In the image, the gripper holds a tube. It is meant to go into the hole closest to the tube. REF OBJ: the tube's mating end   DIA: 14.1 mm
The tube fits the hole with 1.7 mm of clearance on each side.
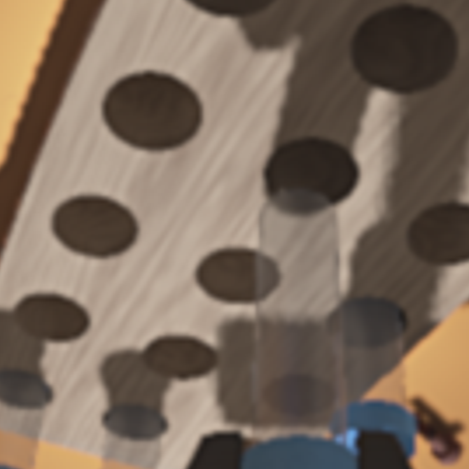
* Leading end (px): (298, 213)
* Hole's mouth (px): (311, 175)
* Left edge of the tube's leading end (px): (263, 213)
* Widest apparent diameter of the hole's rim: 97 px
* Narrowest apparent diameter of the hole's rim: 73 px
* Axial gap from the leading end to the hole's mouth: 3.4 mm
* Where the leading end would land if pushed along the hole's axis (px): (298, 201)
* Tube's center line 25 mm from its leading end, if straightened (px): (297, 317)
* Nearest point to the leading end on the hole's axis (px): (311, 187)
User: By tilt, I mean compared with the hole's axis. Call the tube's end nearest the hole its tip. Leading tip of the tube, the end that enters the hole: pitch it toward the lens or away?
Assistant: Away
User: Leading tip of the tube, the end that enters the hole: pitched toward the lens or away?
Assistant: Toward the lens
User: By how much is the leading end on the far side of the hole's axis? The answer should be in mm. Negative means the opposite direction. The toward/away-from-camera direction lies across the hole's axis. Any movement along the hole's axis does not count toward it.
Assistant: 6.3
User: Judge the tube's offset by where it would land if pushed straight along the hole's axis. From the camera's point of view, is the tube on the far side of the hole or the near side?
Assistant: The far side
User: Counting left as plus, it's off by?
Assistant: 2.5 mm
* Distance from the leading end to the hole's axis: 6.8 mm
